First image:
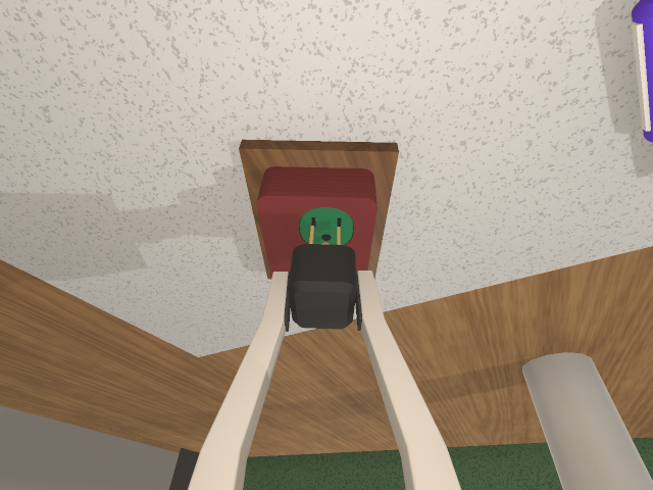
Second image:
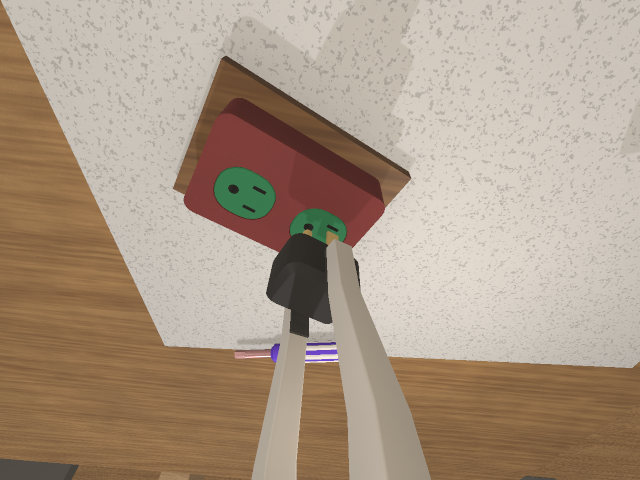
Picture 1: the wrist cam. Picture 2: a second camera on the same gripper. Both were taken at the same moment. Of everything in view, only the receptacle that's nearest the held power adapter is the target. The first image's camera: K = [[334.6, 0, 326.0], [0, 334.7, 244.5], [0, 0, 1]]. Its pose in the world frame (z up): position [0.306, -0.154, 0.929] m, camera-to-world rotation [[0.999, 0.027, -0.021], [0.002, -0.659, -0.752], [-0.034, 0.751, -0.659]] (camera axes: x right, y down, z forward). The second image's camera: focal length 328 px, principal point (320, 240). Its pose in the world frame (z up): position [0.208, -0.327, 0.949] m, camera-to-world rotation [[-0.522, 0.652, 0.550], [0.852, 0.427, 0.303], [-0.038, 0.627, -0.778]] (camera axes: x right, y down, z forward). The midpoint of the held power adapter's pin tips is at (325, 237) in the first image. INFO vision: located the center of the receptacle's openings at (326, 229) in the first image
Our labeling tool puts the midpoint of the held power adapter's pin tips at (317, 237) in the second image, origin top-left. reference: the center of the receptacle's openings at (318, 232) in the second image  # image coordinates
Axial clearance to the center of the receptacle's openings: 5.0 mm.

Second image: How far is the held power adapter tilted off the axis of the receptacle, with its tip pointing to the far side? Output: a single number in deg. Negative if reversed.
0
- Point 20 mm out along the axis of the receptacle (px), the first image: (324, 260)
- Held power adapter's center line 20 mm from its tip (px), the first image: (324, 269)
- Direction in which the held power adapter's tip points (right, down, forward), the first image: [0.04, -0.75, 0.66]
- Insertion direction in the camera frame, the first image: [0.03, -0.75, 0.66]
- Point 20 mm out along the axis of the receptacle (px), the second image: (316, 257)
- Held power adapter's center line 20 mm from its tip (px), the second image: (315, 263)
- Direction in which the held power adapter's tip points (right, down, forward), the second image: [0.04, -0.62, 0.78]
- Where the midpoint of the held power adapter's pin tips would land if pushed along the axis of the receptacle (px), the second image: (317, 231)
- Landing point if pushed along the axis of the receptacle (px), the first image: (326, 229)
